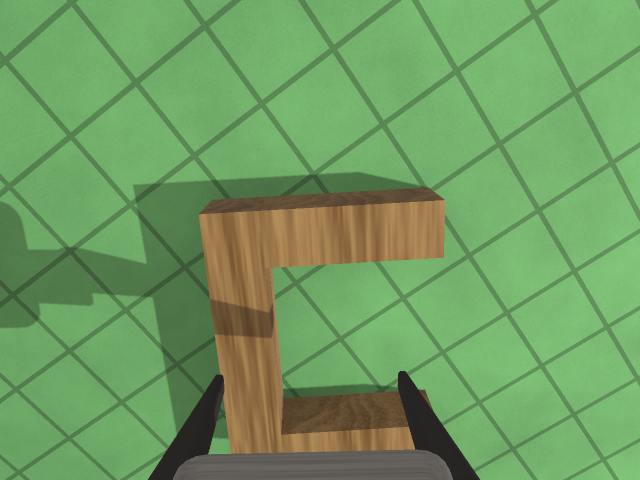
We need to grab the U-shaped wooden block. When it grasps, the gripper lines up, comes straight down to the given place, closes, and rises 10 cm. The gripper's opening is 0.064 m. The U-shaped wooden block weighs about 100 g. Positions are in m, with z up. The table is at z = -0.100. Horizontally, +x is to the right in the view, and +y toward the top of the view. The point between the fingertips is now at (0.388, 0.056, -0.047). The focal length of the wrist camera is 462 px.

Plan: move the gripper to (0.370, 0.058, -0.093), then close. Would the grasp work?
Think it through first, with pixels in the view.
Open fingertips: (202, 319) and (341, 316)
Their height above the table: 0.007 m
Way in: clear.
The fingers overlap it by 0.020 m from their tips.
Width at the pads: 0.023 m
Once gripped, the pads press on it head-on.
Weight: about 100 g
Center of mass: (305, 339), 0.027 m horizontally from the middle of where it's gripped
The pads can hold that.
Answer: Yes.

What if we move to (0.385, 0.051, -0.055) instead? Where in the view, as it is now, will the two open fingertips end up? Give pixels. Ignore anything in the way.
(222, 380) and (387, 377)

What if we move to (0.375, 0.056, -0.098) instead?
(215, 318) and (350, 316)

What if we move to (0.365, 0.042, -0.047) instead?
(165, 414) and (336, 410)

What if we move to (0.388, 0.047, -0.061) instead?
(231, 379) and (390, 376)

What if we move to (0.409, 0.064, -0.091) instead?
(286, 309) and (426, 306)

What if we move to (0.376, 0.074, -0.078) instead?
(205, 300) and (358, 298)

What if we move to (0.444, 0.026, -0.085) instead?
(362, 386) and (498, 383)
